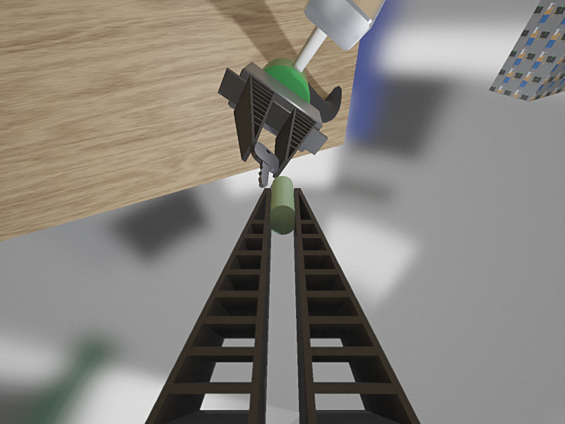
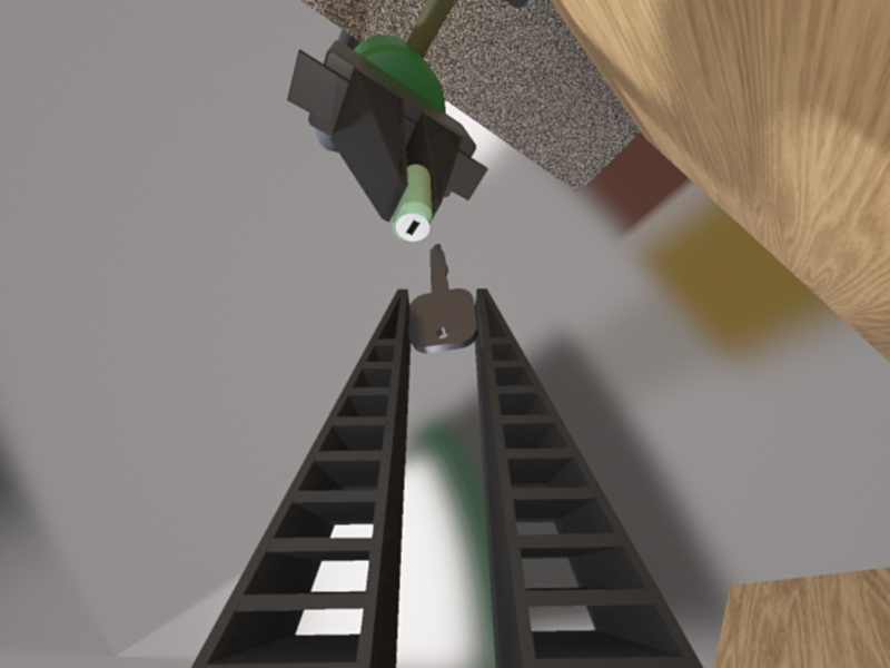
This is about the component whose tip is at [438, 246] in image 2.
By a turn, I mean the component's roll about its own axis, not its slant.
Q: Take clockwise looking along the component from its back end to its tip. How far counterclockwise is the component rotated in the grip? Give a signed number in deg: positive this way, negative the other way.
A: 11
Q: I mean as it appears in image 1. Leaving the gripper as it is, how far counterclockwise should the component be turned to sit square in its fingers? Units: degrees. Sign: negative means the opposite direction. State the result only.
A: 11
